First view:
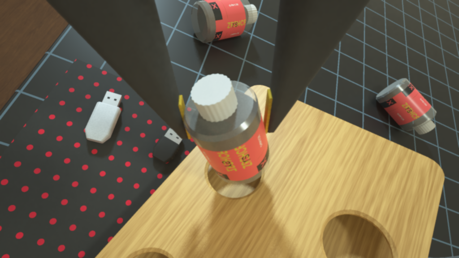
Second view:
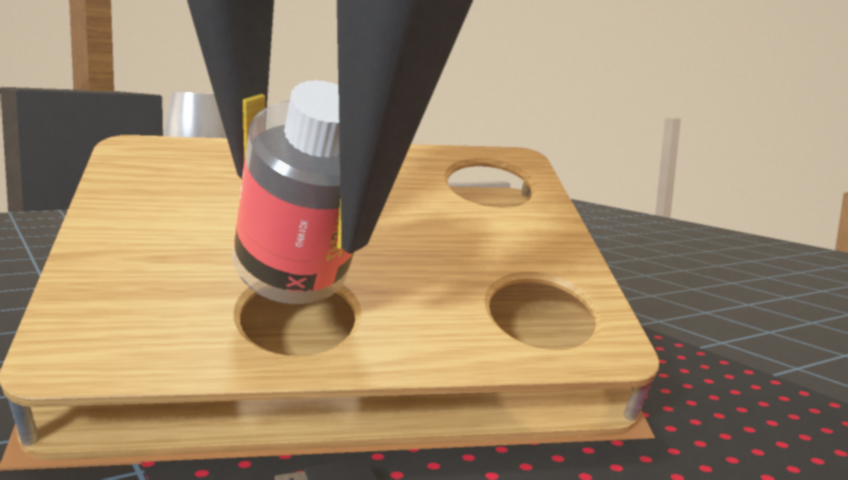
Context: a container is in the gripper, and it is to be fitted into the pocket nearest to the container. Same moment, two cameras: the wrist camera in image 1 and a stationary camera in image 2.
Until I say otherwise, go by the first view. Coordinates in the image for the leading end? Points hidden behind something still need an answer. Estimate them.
(241, 158)
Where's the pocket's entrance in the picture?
(234, 170)
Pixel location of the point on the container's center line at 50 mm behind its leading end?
(220, 111)
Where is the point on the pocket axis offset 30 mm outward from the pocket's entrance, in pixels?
(233, 148)
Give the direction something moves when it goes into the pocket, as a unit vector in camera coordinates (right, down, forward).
[0.04, 0.59, 0.81]
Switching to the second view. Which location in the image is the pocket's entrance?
(298, 311)
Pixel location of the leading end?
(290, 263)
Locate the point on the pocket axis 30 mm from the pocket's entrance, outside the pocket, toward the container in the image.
(299, 240)
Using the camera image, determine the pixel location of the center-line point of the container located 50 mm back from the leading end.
(316, 146)
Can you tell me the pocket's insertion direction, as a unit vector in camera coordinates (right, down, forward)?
[-0.11, 0.81, 0.58]
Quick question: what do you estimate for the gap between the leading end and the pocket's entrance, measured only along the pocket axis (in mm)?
17.5 mm
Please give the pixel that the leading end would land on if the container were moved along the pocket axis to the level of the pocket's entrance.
(290, 303)
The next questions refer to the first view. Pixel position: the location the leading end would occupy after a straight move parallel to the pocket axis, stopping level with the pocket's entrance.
(241, 170)
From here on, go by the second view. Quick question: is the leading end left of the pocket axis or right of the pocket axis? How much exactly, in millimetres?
left, 2.8 mm
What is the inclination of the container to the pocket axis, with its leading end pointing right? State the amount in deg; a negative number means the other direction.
-8
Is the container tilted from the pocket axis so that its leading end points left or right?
left
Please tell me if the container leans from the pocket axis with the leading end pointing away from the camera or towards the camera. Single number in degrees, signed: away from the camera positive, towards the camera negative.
9
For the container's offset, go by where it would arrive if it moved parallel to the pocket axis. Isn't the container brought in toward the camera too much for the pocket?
No
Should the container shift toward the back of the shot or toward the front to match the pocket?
Toward the front
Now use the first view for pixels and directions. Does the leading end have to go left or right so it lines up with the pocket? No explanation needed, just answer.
left
